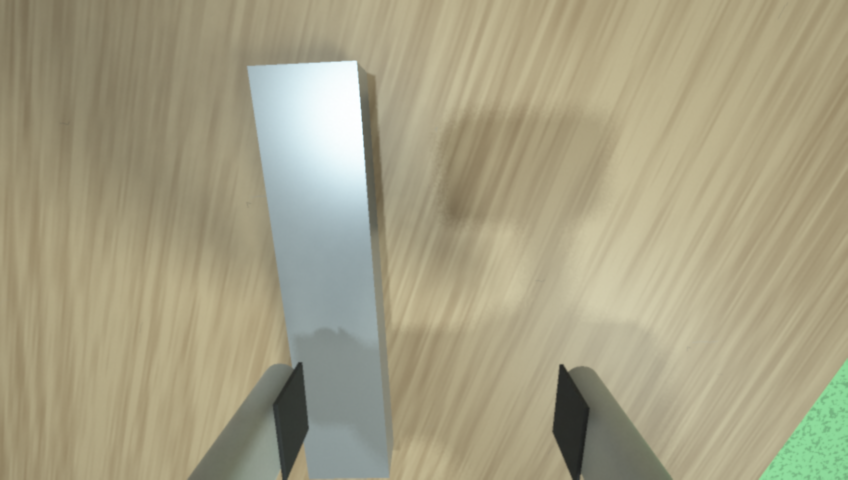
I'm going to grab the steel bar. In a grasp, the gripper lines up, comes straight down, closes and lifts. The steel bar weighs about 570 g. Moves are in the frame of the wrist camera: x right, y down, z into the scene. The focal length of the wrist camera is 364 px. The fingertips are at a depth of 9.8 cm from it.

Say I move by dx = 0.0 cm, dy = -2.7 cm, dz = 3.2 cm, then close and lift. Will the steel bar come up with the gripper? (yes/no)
no

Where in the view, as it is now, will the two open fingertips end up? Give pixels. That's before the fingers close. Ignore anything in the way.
(336, 281) and (524, 282)

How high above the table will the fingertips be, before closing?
0.5 cm
